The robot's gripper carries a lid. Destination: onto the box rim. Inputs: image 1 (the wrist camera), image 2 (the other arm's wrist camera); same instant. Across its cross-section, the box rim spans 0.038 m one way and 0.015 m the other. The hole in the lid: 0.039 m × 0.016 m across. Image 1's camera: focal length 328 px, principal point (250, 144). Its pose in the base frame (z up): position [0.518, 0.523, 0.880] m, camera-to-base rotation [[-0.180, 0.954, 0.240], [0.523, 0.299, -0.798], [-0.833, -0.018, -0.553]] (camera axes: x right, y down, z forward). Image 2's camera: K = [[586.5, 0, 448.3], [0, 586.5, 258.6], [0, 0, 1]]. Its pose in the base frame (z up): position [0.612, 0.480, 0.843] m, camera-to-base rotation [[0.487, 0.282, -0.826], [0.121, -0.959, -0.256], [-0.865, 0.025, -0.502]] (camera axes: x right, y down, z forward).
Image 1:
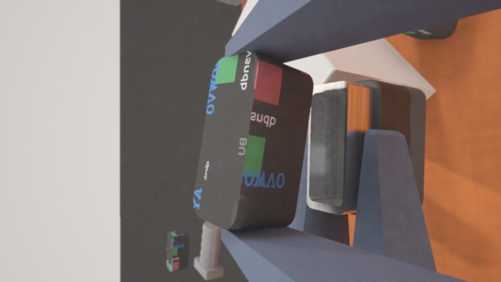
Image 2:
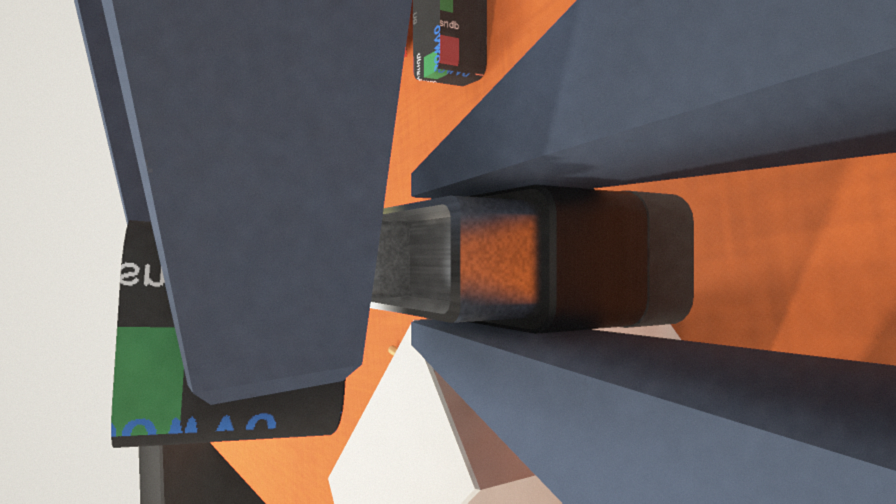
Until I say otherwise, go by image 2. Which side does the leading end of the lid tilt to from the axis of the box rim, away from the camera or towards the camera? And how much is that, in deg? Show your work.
If it were straight, the lid would be seen about 73° from end-on
It's seen about 80° from end-on
Its rear end leans 80 - 73 = 7° away from the camera, so its leading end points towards the camera
So: 7° towards

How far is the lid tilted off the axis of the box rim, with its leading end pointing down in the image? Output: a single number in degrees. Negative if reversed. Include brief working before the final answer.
Leading end at (308, 314)
10 mm back along its center line: (228, 312)
If it were straight, that would be at (229, 317)
The difference has a component of 5.4 px up in the image
At about 8.07 px/mm, that's 5.4 / 8.07 = 0.7 mm
Its rear end leans asin(0.7 / 10) = 4° that way, so its leading end points down in the image
So: 4

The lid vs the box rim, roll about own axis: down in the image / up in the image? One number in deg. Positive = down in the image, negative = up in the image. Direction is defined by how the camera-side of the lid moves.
3
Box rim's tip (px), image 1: (326, 147)
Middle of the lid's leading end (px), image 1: (279, 147)
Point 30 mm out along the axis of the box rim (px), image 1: (241, 146)
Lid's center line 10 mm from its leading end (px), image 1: (252, 143)
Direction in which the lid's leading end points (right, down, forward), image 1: [0.77, 0.13, 0.62]
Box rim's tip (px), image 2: (391, 259)
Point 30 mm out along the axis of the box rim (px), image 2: (157, 259)
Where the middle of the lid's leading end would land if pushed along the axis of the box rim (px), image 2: (392, 310)
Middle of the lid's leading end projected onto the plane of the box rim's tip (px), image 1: (308, 148)

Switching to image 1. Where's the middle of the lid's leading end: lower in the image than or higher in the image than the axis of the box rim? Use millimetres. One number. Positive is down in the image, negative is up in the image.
0.3
